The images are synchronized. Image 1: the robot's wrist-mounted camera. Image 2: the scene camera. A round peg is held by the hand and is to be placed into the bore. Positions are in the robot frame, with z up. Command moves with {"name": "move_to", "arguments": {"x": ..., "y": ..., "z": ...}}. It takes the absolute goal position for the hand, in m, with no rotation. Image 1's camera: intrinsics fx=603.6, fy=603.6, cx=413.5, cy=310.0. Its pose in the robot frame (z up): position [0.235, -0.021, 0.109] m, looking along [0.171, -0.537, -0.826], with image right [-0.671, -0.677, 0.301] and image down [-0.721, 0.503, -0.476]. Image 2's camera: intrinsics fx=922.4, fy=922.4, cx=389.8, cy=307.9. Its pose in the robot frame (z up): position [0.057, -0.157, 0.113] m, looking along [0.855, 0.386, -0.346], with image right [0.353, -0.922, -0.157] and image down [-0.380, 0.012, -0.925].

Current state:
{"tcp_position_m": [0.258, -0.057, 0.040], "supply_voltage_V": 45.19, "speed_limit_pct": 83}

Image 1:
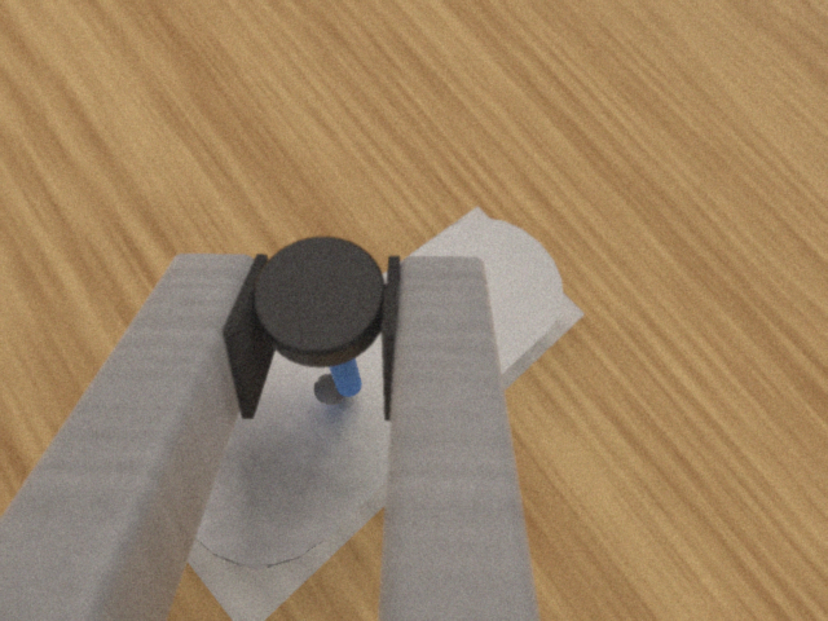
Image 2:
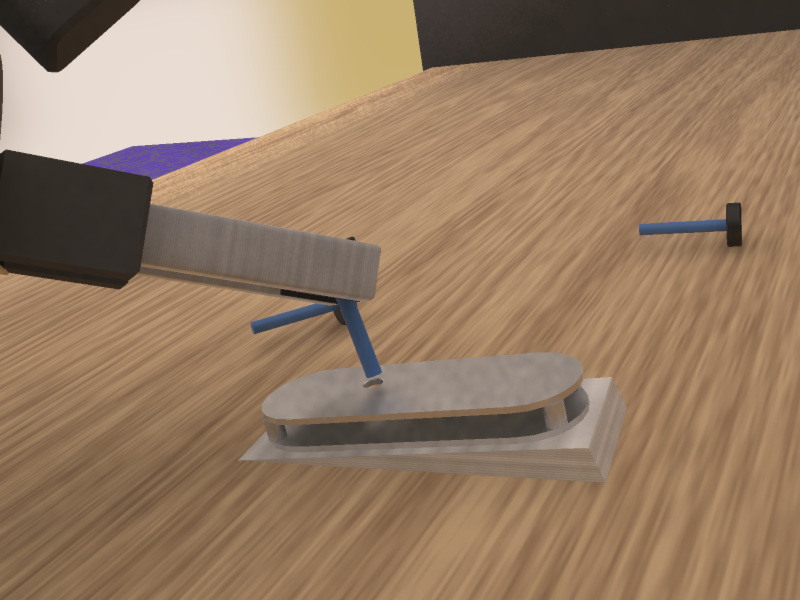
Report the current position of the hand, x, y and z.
[0.258, -0.057, 0.040]
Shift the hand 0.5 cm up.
{"name": "move_to", "arguments": {"x": 0.258, "y": -0.057, "z": 0.045}}
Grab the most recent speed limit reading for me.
83%
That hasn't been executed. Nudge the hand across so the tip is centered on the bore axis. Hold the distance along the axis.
{"name": "move_to", "arguments": {"x": 0.260, "y": -0.055, "z": 0.040}}
